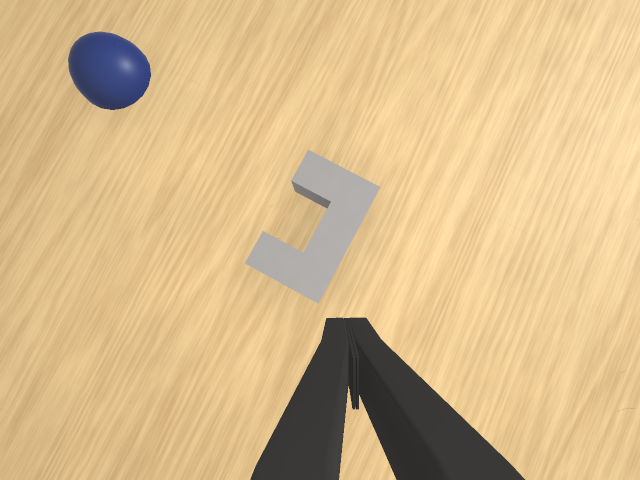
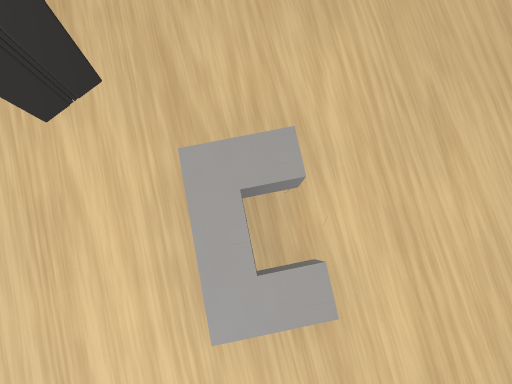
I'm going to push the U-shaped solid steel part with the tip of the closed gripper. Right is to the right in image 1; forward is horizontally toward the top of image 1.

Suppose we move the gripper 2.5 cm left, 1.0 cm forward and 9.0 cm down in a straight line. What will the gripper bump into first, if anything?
The U-shaped solid steel part
